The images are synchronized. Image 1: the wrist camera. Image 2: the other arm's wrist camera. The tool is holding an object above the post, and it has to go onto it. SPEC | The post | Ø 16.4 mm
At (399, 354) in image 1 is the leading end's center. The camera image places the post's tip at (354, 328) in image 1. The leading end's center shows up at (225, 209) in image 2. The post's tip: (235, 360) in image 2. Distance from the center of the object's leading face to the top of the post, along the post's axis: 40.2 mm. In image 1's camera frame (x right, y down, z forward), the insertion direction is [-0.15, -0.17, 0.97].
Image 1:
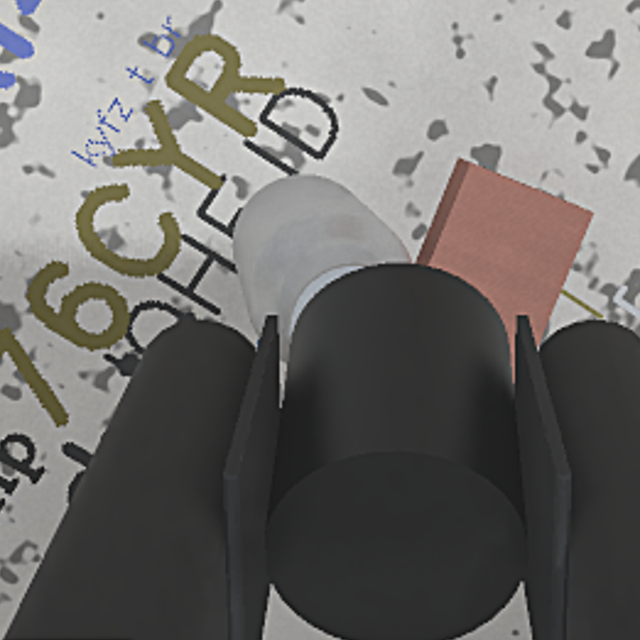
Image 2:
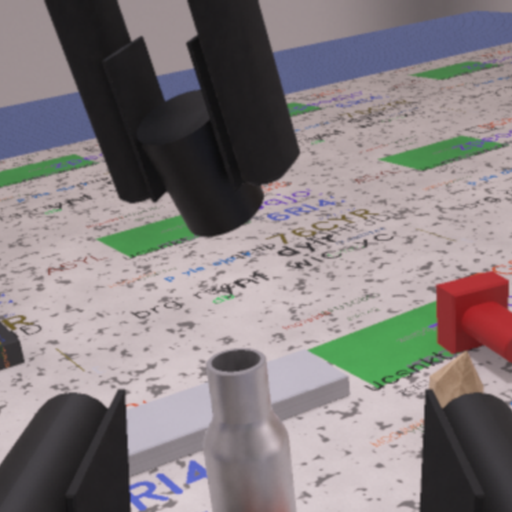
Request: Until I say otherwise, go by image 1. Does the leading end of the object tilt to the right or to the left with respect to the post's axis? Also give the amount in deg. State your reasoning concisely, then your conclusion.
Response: Leading end at (399, 354)
20 mm back along its center line: (397, 487)
If it were straight, that would be at (435, 406)
The difference has a component of 35.0 px to the left
At about 11.61 px/mm, that's 35.0 / 11.61 = 3.0 mm
Its back end leans asin(3.0 / 20) = 9° that way, so its leading end points to the right
=> 9° right
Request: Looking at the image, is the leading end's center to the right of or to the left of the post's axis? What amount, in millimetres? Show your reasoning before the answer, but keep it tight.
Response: Leading end at (399, 354), post at (354, 328)
Gap along the axis ≈ 40.2 mm
Pushed straight on, it lands at (350, 284)
Its miss has a component of 3.0 px to the left
Scale that way ≈ 8.02 px/mm
Offset = 3.0 / 8.02 = 0.4 mm
=> 0.4 mm left
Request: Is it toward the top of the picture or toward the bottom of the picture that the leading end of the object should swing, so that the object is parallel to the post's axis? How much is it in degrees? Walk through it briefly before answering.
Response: Leading end at (399, 354)
20 mm back along its center line: (397, 487)
If it were straight, that would be at (435, 406)
The difference has a component of 85.1 px toward the bottom of the picture
At about 11.31 px/mm, that's 85.1 / 11.31 = 7.5 mm
Its back end leans asin(7.5 / 20) = 22° that way, so its leading end points toward the top of the picture
=> 22° down
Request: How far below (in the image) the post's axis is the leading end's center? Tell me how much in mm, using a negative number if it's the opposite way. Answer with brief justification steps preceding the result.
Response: Leading end at (399, 354), post at (354, 328)
Gap along the axis ≈ 40.2 mm
Pushed straight on, it lands at (350, 284)
Its miss has a component of 44.0 px toward the top of the picture
Scale that way ≈ 7.9 px/mm
Offset = 44.0 / 7.9 = 5.6 mm
=> -5.6
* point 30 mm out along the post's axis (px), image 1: (388, 385)
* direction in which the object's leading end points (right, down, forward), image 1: [0.01, -0.53, 0.85]
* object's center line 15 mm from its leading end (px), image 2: (201, 162)
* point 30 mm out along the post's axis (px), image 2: (222, 255)
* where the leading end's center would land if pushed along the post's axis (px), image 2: (242, 351)
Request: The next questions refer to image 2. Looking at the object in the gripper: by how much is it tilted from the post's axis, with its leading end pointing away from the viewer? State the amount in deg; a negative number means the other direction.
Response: 16
